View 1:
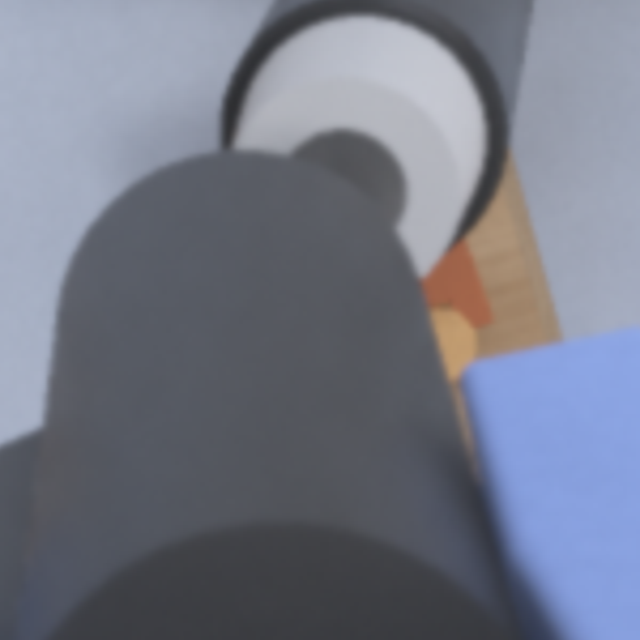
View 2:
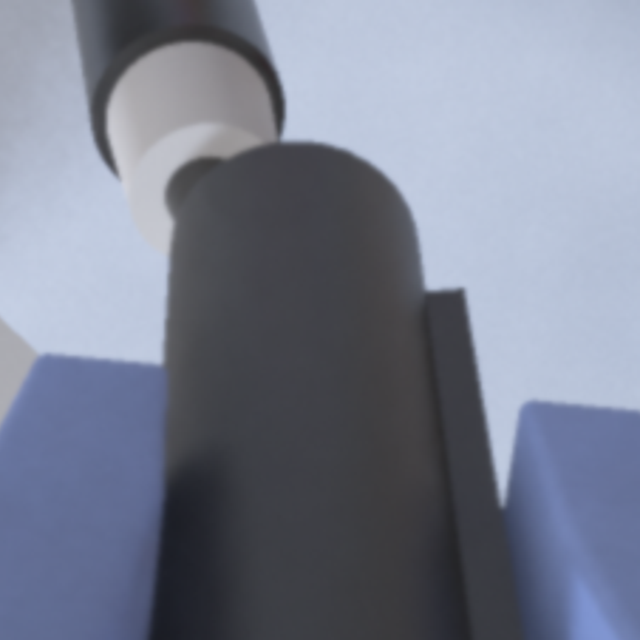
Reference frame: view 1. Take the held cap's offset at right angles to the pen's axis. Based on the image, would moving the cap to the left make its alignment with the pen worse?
Yes
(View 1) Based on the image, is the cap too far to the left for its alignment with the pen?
Yes
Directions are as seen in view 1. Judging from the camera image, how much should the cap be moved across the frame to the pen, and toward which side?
3 mm toward the right
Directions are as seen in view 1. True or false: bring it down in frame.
False
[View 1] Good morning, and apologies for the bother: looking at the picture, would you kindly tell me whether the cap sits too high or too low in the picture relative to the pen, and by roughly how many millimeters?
Too low, by 3 mm
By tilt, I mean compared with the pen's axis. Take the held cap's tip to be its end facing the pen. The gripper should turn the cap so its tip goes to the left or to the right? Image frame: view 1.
So the tip goes to the right.
